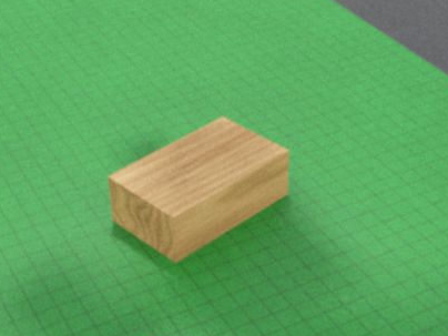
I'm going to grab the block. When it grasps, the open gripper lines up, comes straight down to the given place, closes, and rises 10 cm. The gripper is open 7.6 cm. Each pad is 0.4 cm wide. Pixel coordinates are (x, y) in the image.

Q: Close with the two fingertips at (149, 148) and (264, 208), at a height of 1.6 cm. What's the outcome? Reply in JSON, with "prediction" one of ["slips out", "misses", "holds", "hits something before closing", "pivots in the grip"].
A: {"prediction": "holds"}
